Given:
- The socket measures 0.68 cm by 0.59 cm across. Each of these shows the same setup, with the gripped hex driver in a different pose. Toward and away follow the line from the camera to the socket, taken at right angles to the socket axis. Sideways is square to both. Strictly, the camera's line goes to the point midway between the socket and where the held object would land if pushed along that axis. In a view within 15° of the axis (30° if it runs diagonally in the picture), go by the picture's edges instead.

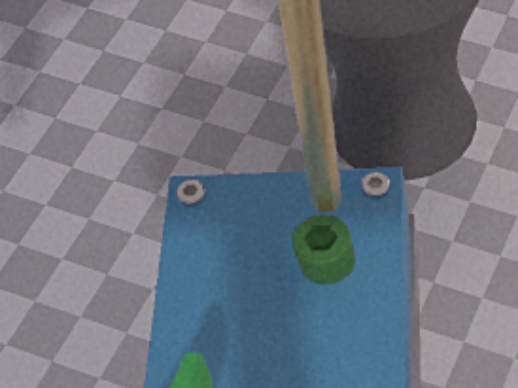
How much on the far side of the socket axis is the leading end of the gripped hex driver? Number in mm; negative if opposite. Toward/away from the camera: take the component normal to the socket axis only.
+4.9
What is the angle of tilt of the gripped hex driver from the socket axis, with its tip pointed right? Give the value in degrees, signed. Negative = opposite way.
-4
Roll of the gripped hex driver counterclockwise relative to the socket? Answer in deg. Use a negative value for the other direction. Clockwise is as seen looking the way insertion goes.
+2

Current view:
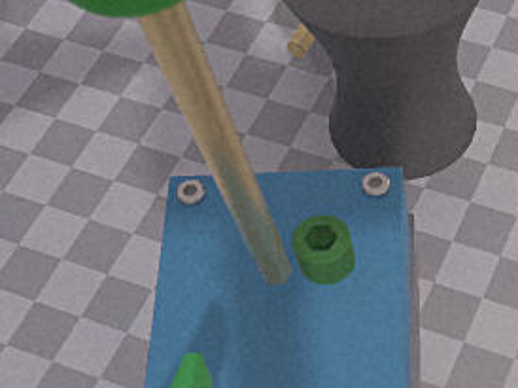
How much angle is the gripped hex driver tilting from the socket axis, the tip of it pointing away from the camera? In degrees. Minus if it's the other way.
+6
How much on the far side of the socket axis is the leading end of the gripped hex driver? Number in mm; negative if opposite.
-4.8
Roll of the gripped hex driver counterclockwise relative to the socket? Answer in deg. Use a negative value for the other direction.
0

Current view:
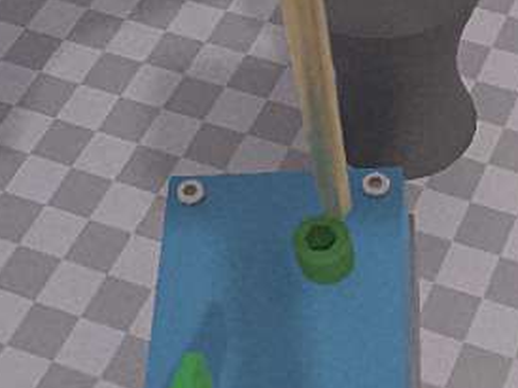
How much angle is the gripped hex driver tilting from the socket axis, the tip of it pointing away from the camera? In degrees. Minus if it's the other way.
+3
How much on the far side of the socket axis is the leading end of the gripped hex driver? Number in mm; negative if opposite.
+1.9
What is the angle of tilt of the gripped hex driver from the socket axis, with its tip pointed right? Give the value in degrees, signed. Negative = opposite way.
-3
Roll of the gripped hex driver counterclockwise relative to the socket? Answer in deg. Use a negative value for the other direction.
-5
